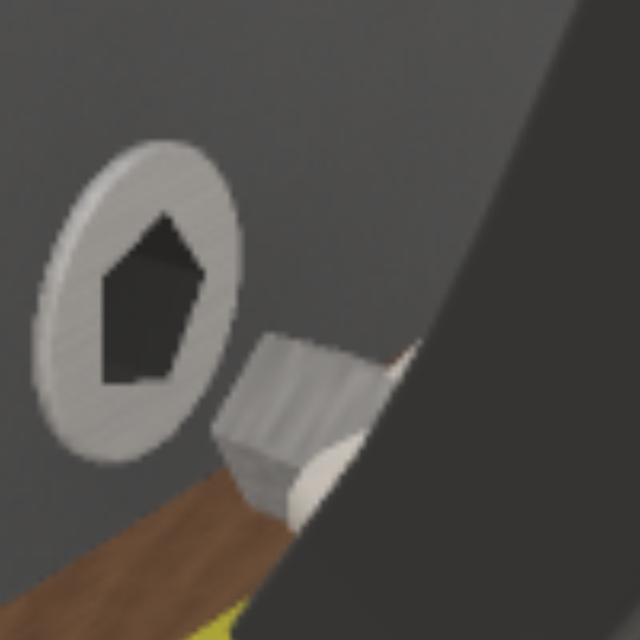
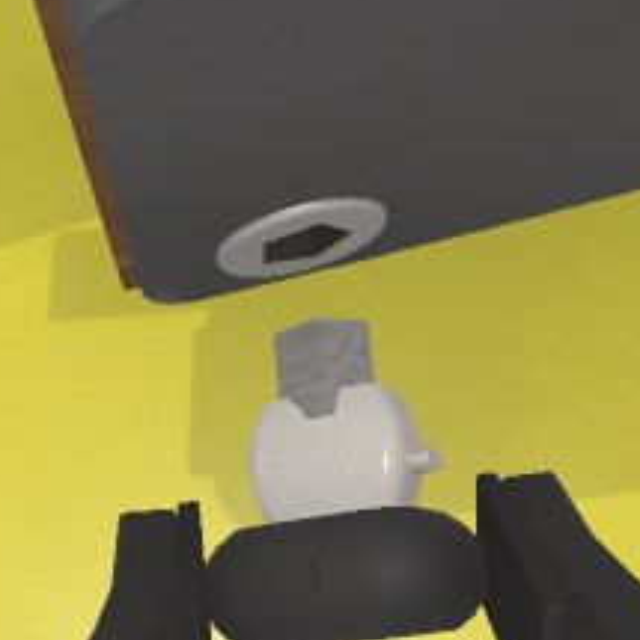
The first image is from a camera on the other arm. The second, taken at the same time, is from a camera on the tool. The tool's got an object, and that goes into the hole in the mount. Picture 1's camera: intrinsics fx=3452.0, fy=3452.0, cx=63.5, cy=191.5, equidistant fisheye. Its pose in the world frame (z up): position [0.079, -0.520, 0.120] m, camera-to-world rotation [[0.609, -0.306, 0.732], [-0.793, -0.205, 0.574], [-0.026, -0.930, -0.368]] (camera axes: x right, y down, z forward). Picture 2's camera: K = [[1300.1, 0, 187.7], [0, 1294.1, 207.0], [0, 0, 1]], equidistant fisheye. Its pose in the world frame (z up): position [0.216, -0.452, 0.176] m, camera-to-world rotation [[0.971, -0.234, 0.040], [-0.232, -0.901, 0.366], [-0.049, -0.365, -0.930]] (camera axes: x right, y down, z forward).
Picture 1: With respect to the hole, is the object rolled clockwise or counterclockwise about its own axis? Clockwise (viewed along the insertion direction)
counterclockwise
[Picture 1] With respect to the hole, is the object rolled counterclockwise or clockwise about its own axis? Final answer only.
counterclockwise
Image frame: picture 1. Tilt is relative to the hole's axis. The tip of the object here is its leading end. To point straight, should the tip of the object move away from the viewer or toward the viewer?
toward
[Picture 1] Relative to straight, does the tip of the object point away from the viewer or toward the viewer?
away
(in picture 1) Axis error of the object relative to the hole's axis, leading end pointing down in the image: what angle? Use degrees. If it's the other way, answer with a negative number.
-5
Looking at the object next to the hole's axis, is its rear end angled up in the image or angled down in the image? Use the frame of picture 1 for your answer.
down
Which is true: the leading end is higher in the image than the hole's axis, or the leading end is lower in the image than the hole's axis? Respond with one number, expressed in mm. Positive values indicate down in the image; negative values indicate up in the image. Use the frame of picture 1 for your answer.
4
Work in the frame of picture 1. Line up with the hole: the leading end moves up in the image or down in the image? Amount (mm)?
4 mm up
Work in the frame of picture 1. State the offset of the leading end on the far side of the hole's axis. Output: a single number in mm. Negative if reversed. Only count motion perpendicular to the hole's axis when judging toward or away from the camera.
2
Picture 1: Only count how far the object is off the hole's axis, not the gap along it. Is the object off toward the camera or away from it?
away
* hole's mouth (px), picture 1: (149, 305)
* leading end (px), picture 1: (273, 412)
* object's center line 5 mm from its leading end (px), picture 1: (334, 437)
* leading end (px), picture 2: (321, 330)
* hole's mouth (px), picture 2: (303, 244)
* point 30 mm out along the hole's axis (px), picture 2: (374, 494)
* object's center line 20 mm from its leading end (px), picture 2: (339, 499)
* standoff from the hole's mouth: 9 mm
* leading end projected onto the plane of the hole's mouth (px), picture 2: (301, 257)
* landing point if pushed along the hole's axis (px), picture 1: (149, 376)
